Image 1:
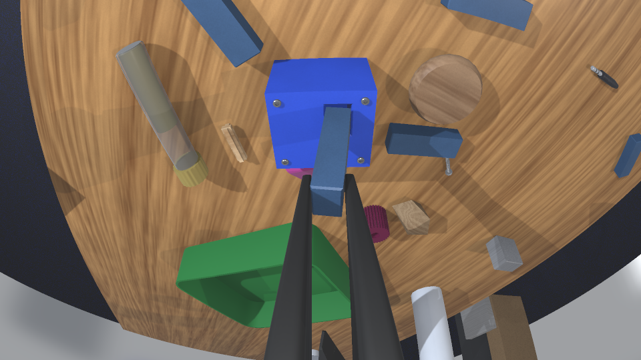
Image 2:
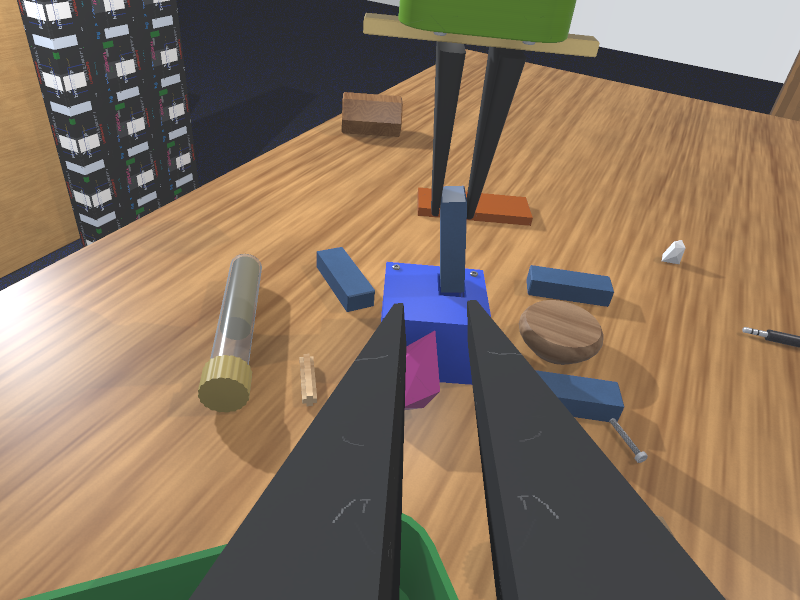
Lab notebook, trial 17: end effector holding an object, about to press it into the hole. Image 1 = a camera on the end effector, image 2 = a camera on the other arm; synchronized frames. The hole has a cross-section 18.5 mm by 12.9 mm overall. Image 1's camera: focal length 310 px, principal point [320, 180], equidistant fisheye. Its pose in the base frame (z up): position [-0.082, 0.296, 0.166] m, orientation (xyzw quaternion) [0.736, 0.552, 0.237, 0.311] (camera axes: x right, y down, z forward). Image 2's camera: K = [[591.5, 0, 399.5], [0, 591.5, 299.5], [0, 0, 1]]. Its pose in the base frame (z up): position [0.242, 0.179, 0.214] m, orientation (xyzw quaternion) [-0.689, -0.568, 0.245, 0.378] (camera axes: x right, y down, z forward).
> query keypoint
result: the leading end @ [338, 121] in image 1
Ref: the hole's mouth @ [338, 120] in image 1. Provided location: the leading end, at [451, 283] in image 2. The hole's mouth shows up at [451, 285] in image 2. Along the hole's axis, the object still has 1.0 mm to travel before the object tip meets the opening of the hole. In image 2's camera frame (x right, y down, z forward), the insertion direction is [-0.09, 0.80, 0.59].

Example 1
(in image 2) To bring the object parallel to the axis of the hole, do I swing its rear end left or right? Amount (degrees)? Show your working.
Leading end at [451, 283]
50 mm back along its center line: [453, 197]
If it were straight, that would be at [467, 196]
The difference has a component of 13.5 px left
At about 2.13 px/mm, that's 13.5 / 2.13 = 6.3 mm
Its rear end leans asin(6.3 / 50) = 7° that way, so its leading end points right
Answer: right, 7°
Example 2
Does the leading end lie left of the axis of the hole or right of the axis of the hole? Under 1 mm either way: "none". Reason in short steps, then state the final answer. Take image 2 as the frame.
Leading end at [451, 283], hole at [451, 285]
Gap along the axis ≈ 1.0 mm
Pushed straight in, it lands at [451, 284]
Its miss has a component of 0.1 px left
Scale that way ≈ 1.92 px/mm
Offset = 0.1 / 1.92 = 0.1 mm
Answer: none
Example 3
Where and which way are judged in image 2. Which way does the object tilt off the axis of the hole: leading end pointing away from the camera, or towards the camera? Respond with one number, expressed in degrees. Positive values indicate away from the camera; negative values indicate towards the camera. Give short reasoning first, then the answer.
If it were straight, the object would be seen about 56° from end-on
It's seen about 54° from end-on
Its rear end leans 56 - 54 = 2° towards the camera, so its leading end points away from the camera
Answer: +2
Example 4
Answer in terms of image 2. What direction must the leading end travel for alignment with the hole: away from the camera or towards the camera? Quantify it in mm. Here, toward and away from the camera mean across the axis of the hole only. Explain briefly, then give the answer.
Image 2: leading end at [451, 283], hole at [451, 285]
Image 1: leading end at [338, 121], hole at [338, 120]
Let g be the gap along the axis, d the offset away from image 2's camera, and s the offset to the right in image 2
s ≈ 0.0 mm
In image 2 it looks 1.0 mm out along the axis: 0.83 g + 0.56 d = 1.0
In image 1 it looks 0.3 mm out along the axis: 0.58 g - 0.8 d + 0.19 s = 0.3
Solving: g = 1.0 mm, d = 0.3 mm
Answer: towards, 0.3 mm
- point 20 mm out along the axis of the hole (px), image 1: [340, 146]
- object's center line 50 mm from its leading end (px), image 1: [327, 199]
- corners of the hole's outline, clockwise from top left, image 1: [324, 105], [351, 104], [350, 135], [325, 135]
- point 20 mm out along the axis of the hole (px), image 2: [457, 252]
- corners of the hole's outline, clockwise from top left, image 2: [438, 274], [462, 276], [465, 296], [439, 294]
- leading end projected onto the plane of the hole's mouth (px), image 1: [338, 120]
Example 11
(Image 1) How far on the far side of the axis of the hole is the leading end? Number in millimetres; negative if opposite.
-0.4
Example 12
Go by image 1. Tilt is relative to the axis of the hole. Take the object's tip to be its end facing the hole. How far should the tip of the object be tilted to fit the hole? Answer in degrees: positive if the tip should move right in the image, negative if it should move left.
-8°
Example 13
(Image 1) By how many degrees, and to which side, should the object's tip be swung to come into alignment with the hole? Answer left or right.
8 degrees, left
